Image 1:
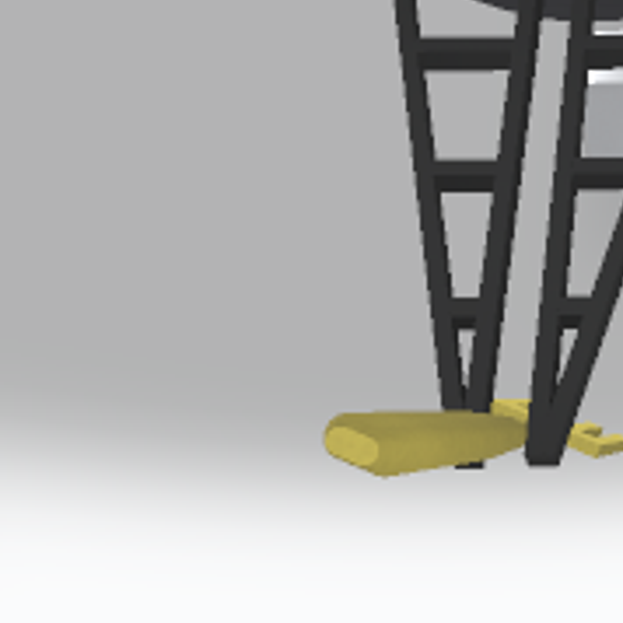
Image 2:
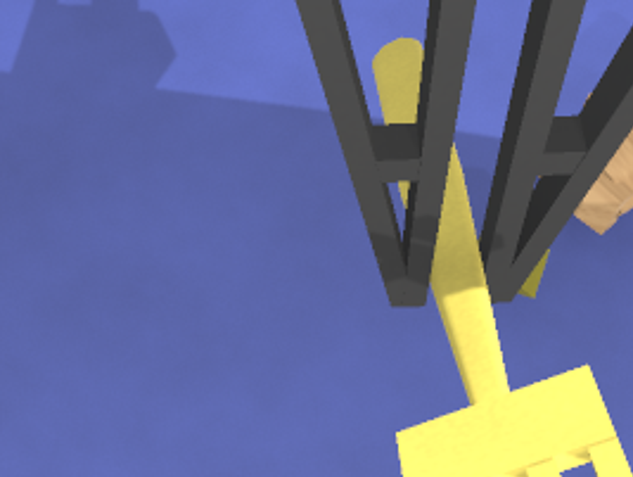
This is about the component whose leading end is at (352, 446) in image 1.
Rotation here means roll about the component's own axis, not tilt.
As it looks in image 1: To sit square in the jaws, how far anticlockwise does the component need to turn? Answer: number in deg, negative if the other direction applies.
22
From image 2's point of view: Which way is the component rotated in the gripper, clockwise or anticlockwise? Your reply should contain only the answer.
anticlockwise
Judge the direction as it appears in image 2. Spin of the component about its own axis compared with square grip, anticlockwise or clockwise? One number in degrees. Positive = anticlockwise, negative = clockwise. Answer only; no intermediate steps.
22
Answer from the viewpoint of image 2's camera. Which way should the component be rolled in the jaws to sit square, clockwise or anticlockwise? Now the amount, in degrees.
22 degrees clockwise
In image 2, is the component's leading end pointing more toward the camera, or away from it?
away
